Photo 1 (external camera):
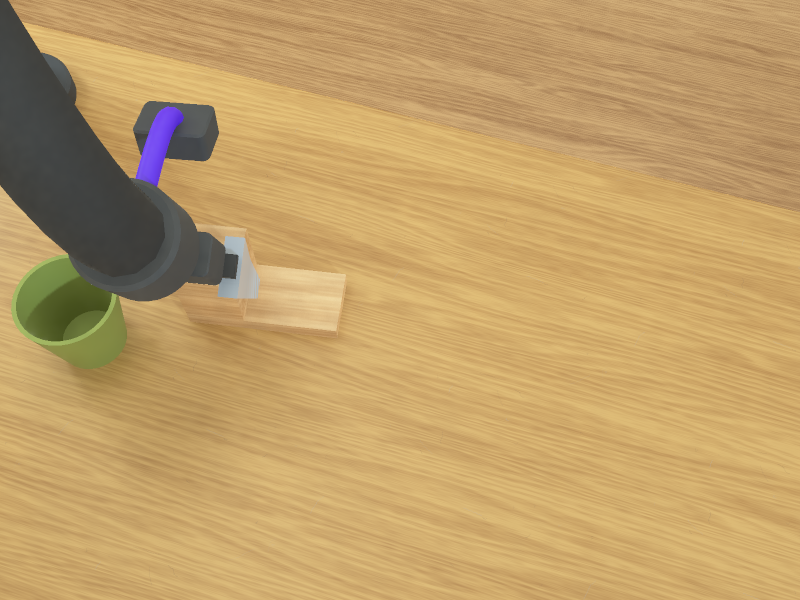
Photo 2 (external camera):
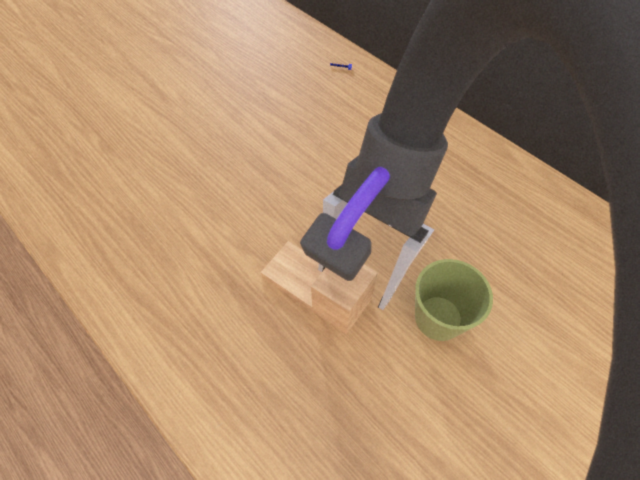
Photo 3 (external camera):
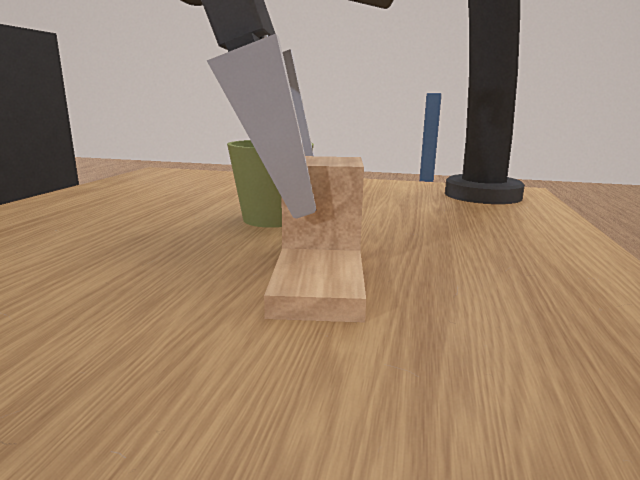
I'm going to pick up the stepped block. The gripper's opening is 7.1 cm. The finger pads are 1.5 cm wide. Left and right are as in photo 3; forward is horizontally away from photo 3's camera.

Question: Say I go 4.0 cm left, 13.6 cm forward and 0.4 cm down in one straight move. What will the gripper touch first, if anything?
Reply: The stepped block
